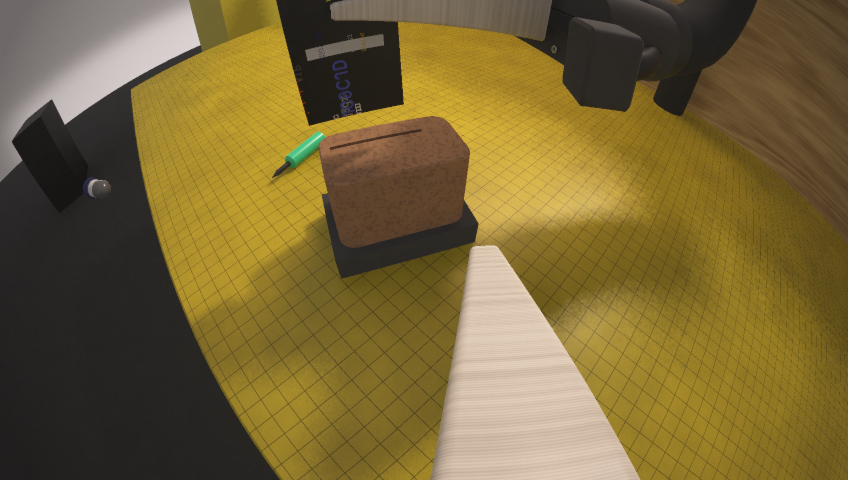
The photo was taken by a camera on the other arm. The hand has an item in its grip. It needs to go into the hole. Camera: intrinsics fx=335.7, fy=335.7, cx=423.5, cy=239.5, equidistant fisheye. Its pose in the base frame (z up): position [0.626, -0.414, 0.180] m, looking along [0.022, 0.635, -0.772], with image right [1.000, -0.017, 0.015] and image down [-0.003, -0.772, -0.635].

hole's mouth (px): (376,138)
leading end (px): (356,114)
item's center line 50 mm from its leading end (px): (341,29)
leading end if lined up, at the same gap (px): (374,111)
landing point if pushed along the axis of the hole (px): (359,141)

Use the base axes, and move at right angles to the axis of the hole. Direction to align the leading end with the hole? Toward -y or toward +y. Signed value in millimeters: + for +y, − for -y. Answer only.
2.7

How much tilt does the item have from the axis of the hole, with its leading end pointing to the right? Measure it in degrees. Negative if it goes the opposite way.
3

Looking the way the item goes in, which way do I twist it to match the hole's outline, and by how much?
Counterclockwise, 3°

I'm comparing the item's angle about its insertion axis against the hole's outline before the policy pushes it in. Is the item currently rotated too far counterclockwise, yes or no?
No.

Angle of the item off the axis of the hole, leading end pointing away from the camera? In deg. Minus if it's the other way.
3

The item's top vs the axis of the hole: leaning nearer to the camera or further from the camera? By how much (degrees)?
nearer, 3 deg

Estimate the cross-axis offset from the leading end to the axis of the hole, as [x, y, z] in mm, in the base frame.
[9.6, 2.7, 0.0]

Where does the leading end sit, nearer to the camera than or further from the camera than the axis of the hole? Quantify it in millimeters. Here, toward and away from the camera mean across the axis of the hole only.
nearer, 1.1 mm

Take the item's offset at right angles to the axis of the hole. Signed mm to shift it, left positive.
-9.9 mm

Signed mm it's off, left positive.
9.9 mm
